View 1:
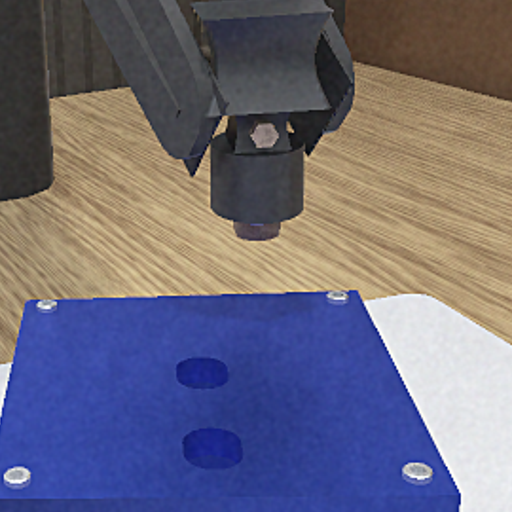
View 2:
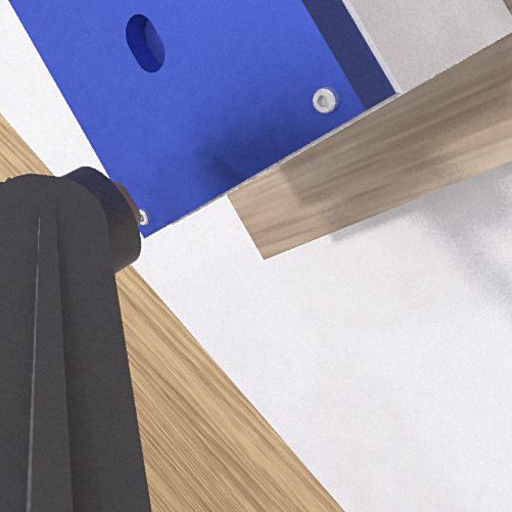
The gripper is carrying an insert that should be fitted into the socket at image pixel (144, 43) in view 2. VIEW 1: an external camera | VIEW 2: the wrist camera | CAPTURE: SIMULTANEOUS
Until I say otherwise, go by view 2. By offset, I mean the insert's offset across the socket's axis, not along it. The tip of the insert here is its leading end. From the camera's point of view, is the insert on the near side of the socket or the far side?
The far side.

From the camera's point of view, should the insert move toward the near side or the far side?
Toward the near side.

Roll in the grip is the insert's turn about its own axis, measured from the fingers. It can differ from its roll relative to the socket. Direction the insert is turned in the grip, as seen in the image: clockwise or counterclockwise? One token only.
clockwise

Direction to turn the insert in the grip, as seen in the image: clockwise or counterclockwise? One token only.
counterclockwise

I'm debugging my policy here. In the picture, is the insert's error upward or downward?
Downward
